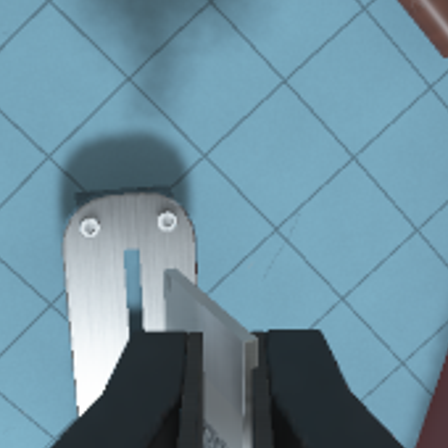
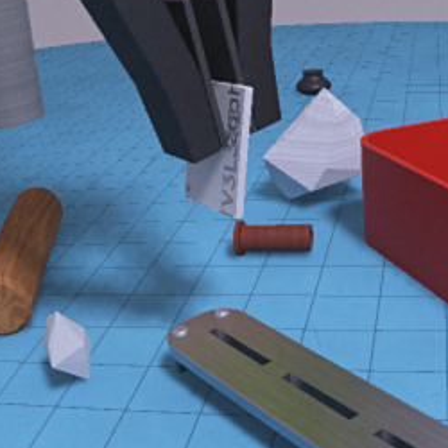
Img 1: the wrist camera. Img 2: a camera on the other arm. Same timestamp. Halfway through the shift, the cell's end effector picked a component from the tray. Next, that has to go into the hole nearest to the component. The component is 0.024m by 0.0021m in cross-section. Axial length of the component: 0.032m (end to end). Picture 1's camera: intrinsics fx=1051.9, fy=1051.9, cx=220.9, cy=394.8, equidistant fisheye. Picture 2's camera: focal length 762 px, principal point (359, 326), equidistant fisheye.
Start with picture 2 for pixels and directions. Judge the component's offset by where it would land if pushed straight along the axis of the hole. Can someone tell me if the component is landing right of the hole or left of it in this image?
It's landing left of it.
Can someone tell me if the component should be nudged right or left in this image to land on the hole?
It should be nudged right.
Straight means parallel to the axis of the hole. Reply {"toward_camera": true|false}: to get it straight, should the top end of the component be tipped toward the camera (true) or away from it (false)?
{"toward_camera": true}
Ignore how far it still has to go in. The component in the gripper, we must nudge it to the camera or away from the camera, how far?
To the camera, 8 mm.
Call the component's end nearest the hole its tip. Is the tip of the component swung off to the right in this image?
No.
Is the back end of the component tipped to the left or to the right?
right
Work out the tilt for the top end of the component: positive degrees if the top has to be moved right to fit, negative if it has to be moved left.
-10°
